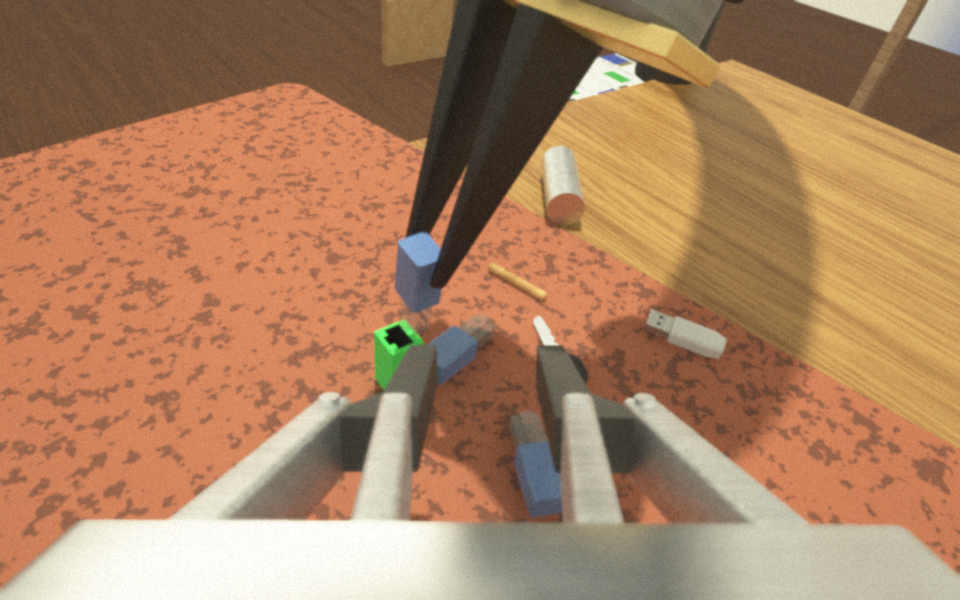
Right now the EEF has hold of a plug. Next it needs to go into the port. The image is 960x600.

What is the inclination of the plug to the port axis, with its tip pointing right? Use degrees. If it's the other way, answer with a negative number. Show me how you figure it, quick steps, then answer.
Tip at (414, 322)
30 mm back along its center line: (420, 266)
If it were straight, that would be at (416, 262)
The difference has a component of 3.7 px right
At about 2.88 px/mm, that's 3.7 / 2.88 = 1.3 mm
Its back end leans asin(1.3 / 30) = 2° that way, so its tip points left
Answer: -2
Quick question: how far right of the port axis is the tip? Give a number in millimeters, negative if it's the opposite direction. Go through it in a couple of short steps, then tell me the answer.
Tip at (414, 322), port at (398, 336)
Gap along the axis ≈ 9.5 mm
Pushed straight in, it lands at (413, 339)
Its miss has a component of 14.8 px right
Scale that way ≈ 2.54 px/mm
Offset = 14.8 / 2.54 = 5.8 mm
Answer: 5.8
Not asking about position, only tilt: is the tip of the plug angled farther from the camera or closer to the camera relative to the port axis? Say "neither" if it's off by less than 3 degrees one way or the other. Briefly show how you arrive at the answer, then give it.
If it were straight, the plug would be seen about 45° from end-on
It's seen about 41° from end-on
Its back end leans 45 - 41 = 4° closer to the camera, so its tip points farther from the camera
Answer: Farther
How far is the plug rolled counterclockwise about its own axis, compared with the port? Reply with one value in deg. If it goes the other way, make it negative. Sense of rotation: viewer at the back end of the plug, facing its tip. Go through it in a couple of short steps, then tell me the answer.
Across its tip, its midline runs from (404, 326) to (423, 318)
Matched to the port, that would run from (404, 326) to (423, 318)
So it's rolled about 0°
Answer: 0
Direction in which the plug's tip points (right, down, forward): [-0.15, 0.68, 0.72]
